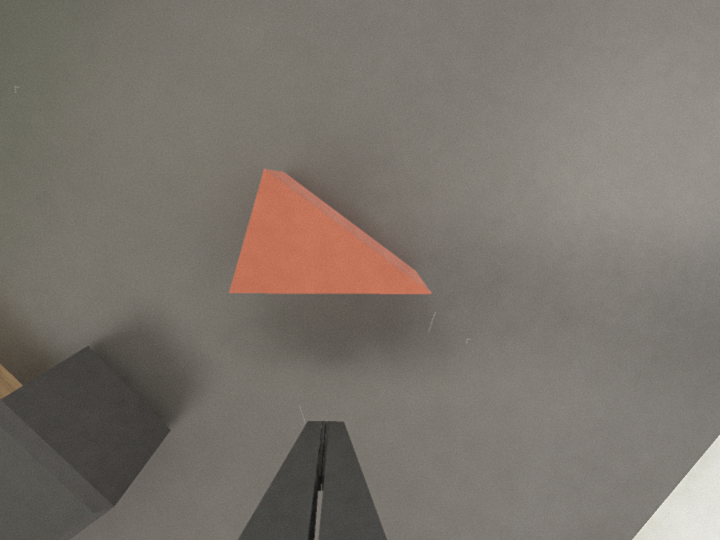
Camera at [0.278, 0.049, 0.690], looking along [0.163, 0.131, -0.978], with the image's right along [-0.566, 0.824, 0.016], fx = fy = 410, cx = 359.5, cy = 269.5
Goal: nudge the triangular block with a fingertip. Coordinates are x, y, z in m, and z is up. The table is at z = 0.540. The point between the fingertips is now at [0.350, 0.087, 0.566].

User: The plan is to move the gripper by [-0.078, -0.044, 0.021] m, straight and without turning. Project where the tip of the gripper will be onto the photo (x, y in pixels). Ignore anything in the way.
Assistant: [349, 146]

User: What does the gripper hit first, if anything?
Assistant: Nothing

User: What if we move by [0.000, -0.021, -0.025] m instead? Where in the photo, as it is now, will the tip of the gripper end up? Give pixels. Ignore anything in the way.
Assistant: [284, 362]

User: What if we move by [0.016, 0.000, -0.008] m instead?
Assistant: [303, 446]
